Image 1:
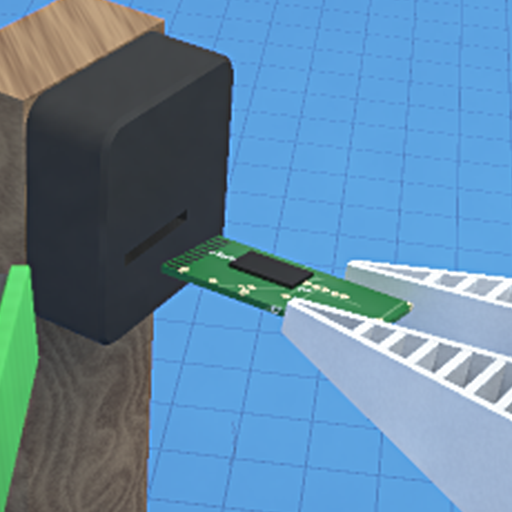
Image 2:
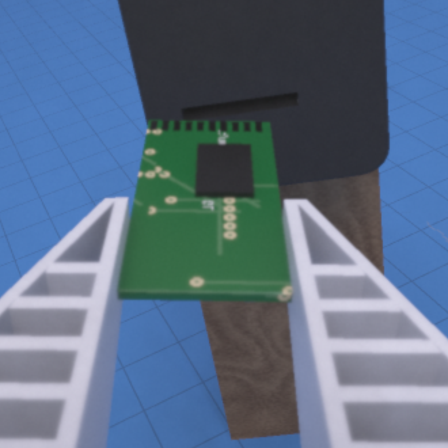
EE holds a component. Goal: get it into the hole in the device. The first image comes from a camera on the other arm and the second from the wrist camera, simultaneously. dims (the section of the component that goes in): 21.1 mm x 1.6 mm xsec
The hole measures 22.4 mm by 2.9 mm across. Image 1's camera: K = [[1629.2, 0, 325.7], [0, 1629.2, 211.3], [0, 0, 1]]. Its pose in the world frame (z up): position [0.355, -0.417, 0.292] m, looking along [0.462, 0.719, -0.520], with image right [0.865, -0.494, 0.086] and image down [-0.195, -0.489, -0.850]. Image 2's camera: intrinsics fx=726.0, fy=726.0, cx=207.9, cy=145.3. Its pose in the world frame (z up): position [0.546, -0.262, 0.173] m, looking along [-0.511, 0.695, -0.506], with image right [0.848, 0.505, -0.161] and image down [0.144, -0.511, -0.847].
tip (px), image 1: (190, 253)
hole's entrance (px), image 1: (156, 237)
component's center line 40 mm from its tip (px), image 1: (364, 315)
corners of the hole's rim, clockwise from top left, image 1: (124, 255), (186, 209), (186, 220), (124, 267)
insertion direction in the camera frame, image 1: [-0.86, -0.32, 0.39]
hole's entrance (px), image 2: (239, 107)
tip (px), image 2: (209, 124)
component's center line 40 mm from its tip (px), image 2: (205, 269)
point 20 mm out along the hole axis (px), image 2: (243, 163)
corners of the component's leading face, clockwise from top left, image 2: (148, 119), (269, 121), (269, 129), (149, 127)
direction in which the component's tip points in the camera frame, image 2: [0.01, -0.48, 0.88]
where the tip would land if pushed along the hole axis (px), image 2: (209, 94)
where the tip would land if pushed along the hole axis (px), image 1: (142, 233)

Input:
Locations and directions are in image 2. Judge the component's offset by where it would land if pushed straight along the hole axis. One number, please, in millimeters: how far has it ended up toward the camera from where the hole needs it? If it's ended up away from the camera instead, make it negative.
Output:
+2.9 mm

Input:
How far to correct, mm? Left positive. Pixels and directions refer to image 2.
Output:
-5.7 mm

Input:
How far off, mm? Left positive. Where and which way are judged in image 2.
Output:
5.7 mm

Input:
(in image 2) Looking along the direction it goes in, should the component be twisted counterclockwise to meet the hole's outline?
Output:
Yes.

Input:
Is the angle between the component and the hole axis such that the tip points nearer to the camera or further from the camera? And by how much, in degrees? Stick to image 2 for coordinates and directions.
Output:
further, 2.1 deg

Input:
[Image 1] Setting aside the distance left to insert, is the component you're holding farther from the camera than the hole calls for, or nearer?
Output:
Nearer
